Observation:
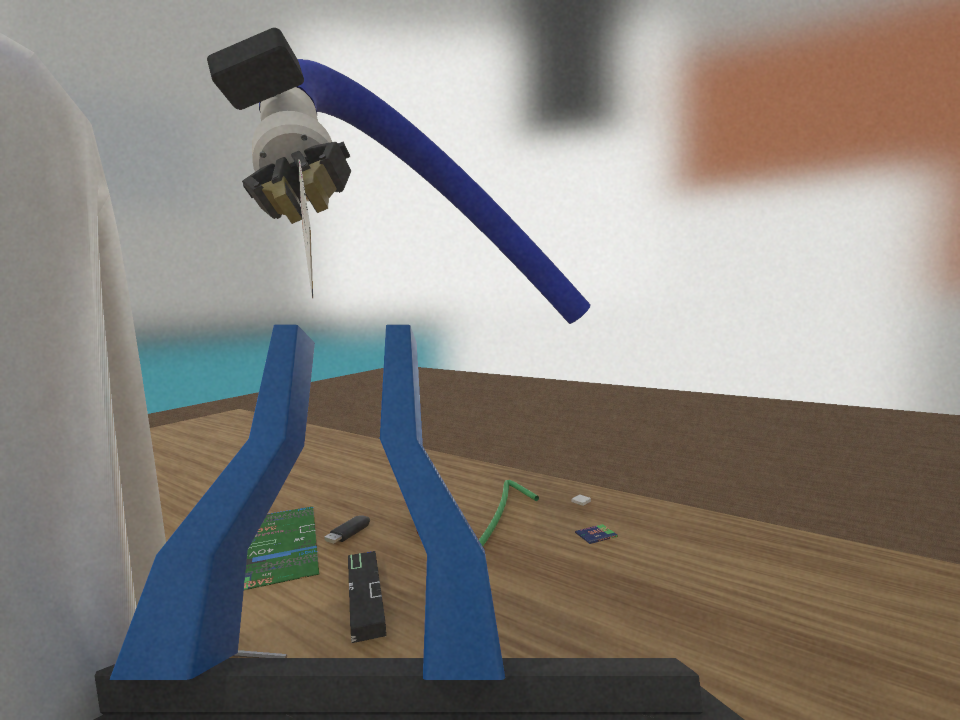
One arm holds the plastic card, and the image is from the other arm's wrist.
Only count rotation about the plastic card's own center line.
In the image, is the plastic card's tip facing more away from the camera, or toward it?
toward
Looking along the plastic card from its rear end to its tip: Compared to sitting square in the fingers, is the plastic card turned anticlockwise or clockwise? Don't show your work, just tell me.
anticlockwise
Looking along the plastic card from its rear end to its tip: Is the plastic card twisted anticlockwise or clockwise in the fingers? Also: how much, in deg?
anticlockwise, 27°
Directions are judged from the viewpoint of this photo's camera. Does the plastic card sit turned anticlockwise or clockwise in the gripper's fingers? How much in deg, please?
clockwise, 27°
